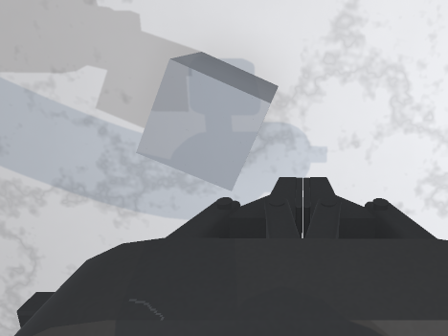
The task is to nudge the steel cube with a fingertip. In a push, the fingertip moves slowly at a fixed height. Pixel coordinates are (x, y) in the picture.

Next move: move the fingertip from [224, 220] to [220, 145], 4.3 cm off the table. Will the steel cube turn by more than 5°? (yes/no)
yes
